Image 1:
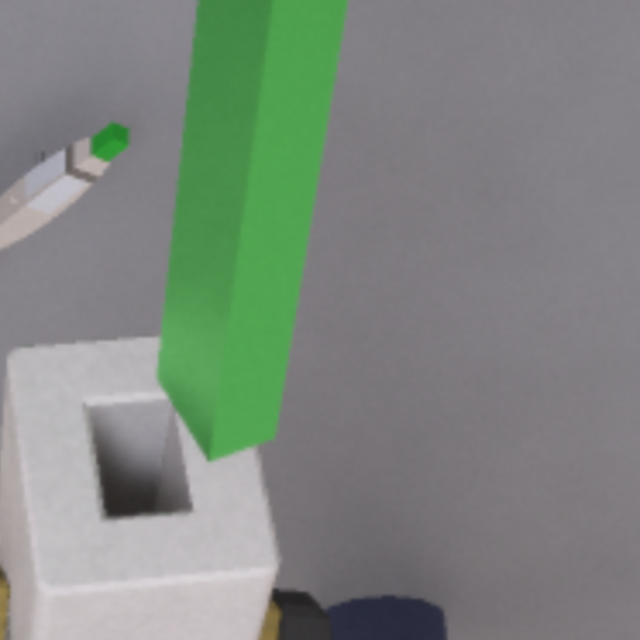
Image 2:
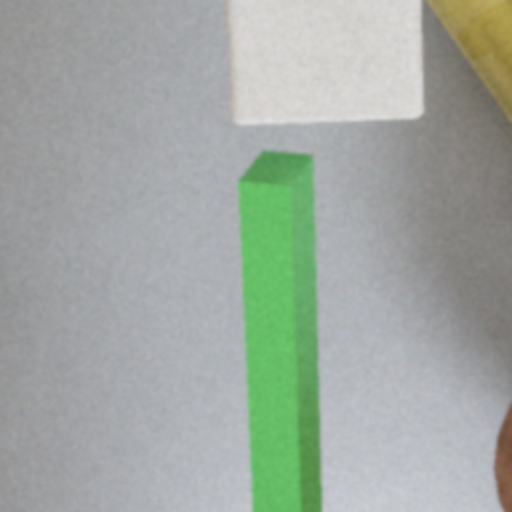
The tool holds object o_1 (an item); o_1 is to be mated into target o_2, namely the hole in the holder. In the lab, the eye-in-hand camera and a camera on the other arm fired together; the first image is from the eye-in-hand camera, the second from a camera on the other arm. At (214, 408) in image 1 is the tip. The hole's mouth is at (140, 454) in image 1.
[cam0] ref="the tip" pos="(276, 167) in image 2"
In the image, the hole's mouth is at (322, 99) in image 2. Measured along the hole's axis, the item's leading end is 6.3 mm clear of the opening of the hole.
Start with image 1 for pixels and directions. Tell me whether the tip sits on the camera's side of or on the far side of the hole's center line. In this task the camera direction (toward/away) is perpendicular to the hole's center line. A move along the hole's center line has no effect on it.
far side
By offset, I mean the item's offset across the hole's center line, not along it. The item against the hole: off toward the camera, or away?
away
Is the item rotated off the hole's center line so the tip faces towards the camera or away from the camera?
towards
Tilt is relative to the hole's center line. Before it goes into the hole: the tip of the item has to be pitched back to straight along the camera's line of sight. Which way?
Away from the lens
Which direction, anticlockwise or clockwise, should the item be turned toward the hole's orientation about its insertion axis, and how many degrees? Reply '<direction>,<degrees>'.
clockwise,17
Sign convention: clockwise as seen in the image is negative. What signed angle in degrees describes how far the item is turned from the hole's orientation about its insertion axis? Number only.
17
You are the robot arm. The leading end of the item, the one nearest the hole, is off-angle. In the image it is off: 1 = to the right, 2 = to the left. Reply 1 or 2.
1
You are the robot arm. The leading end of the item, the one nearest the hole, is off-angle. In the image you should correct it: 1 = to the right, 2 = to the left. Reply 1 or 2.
2
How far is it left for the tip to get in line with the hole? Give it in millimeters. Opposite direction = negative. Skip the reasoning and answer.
4.4
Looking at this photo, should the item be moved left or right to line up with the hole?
It should be moved left.
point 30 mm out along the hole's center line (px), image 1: (180, 210)
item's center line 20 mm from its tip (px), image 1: (242, 206)
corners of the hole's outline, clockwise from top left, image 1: (88, 402), (173, 395), (193, 507), (105, 515)
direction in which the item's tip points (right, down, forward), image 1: [-0.04, 0.74, 0.67]
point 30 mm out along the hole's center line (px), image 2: (334, 403)
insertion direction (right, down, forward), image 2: [-0.05, -0.99, -0.15]
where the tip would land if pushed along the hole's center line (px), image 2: (273, 102)
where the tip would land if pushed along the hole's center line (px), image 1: (205, 453)
